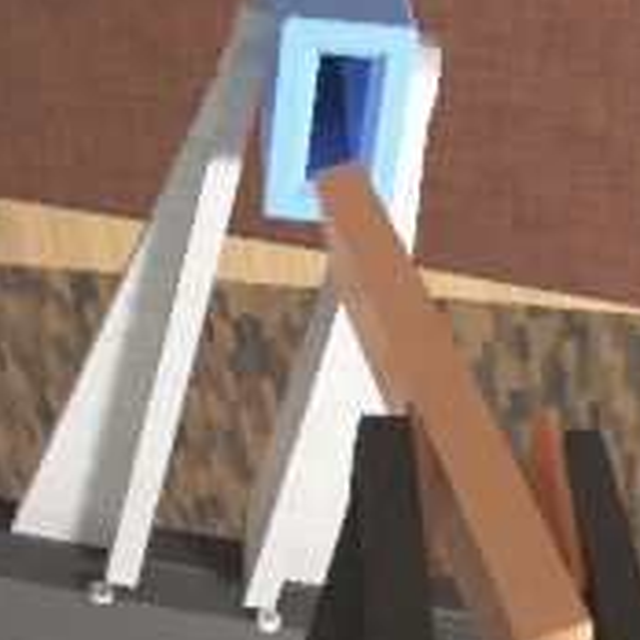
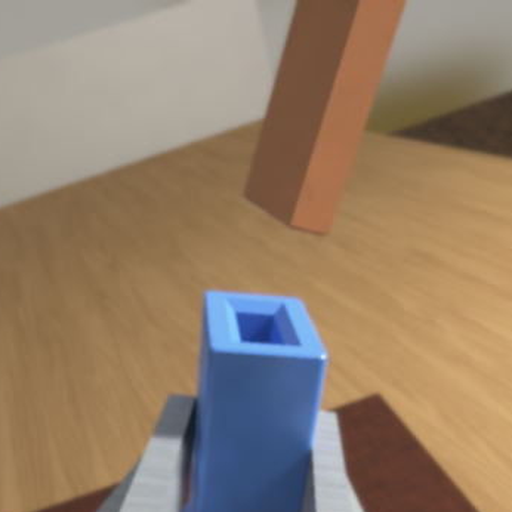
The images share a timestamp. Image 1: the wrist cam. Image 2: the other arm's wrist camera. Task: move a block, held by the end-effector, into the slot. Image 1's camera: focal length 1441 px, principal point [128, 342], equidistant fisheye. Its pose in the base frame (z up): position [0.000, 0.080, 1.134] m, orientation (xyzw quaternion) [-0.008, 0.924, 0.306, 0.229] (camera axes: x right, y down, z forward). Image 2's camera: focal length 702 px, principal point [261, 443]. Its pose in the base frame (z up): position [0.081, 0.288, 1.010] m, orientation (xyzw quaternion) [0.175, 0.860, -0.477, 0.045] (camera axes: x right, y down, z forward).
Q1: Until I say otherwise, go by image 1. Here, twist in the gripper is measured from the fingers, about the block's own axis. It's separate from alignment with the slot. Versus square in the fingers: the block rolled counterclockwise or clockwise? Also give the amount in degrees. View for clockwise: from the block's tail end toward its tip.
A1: Counterclockwise, 17 degrees

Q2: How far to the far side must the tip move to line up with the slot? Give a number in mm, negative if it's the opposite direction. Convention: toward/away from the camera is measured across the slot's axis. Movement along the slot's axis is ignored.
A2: -6

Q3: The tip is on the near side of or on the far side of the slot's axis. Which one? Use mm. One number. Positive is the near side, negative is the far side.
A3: -6

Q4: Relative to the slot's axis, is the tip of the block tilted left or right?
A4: Left

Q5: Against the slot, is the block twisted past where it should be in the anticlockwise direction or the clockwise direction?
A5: anticlockwise
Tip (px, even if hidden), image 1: [347, 226]
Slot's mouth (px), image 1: [338, 126]
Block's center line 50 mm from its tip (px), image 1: [456, 463]
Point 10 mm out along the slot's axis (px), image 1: [341, 158]
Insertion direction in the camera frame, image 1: [0.08, -0.57, 0.82]
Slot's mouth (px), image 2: [260, 320]
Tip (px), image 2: [282, 216]
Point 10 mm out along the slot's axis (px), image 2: [266, 263]
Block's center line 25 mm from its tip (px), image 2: [335, 41]
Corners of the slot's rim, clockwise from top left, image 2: [235, 301], [274, 304], [288, 341], [243, 338]
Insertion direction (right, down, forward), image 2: [-0.11, 0.88, 0.46]
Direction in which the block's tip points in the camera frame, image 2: [-0.29, 0.86, 0.42]
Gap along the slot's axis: 19 mm
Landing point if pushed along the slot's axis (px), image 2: [268, 330]
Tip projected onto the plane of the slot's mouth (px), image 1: [340, 160]

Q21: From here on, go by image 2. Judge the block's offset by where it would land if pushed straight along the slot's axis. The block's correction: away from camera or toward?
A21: Away from the camera.

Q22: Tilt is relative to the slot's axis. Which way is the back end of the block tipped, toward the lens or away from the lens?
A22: Away from the lens

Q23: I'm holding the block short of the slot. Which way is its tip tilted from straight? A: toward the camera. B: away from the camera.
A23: A
